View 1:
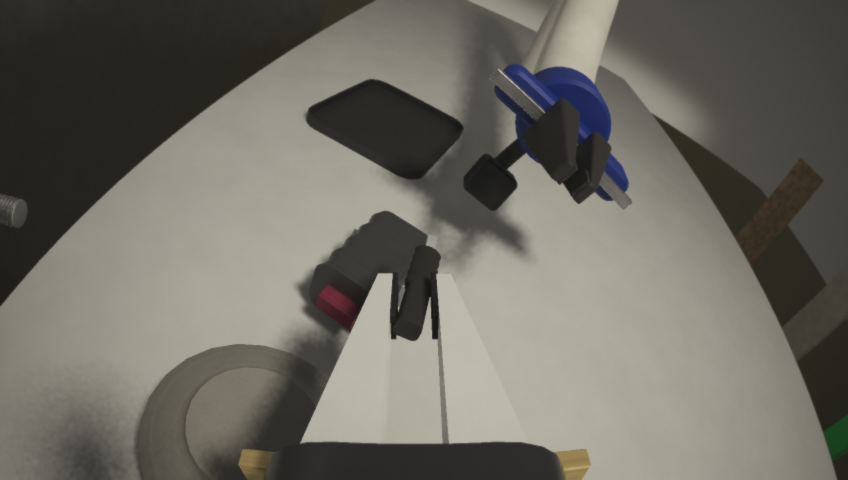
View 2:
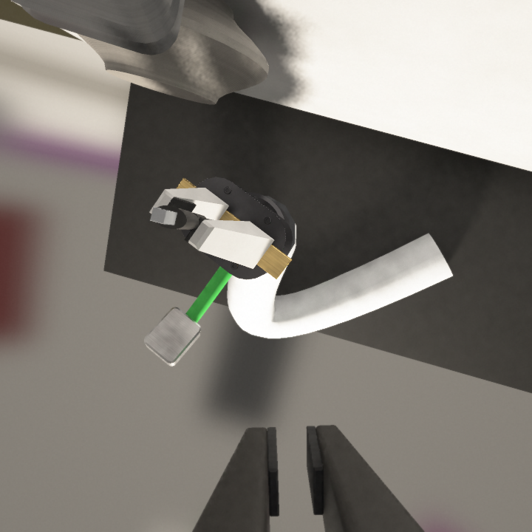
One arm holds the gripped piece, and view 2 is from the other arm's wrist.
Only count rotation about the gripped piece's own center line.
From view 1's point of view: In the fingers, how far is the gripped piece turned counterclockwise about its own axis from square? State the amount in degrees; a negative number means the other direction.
-22
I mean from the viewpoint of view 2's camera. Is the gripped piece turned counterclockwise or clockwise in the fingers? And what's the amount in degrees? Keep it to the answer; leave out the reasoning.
counterclockwise, 22°
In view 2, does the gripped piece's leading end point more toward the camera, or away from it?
toward
